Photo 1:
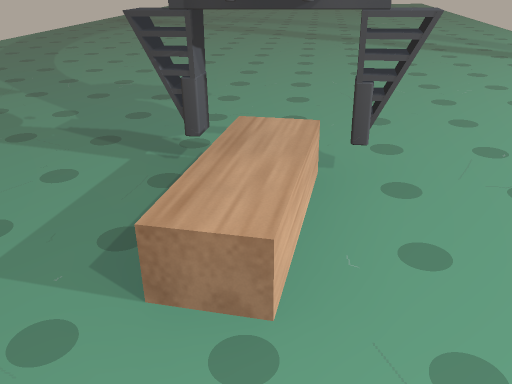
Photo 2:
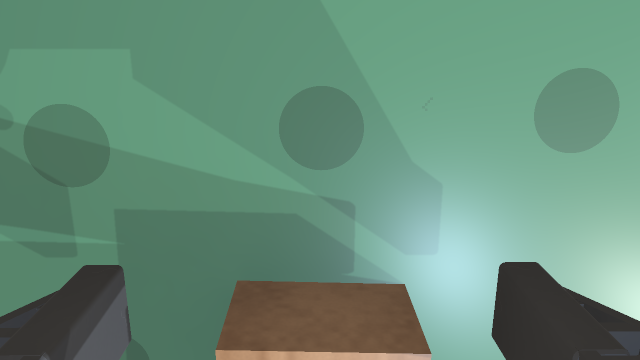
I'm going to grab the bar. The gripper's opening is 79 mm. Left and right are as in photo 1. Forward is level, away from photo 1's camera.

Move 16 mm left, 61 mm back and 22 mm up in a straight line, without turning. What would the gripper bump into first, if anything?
Nothing
